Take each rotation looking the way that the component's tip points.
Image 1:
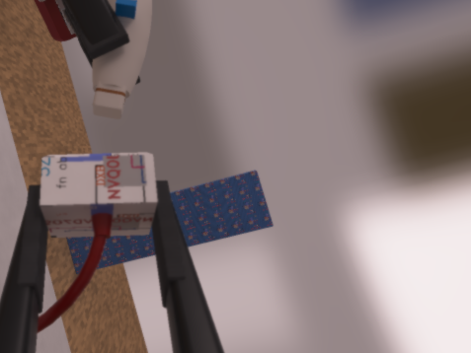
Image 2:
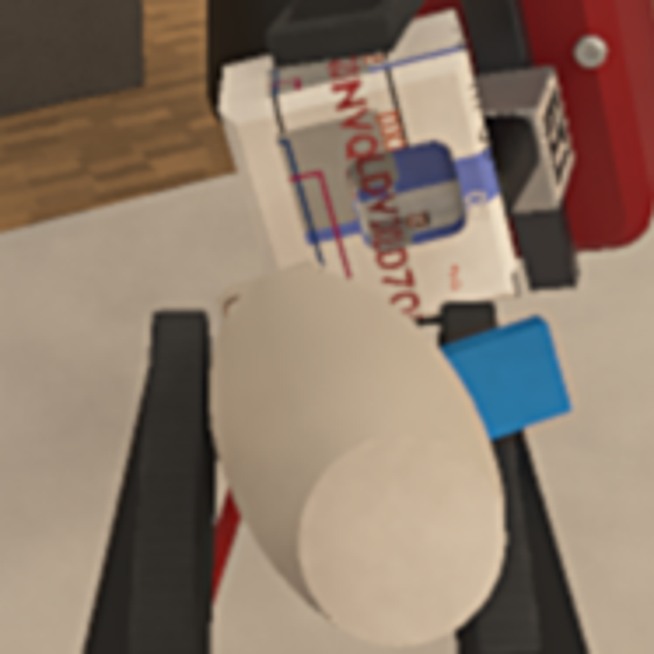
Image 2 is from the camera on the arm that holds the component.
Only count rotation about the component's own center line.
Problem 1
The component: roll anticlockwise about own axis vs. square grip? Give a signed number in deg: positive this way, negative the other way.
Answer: 15
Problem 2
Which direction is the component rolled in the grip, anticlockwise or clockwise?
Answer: anticlockwise
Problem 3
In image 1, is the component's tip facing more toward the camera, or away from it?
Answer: toward
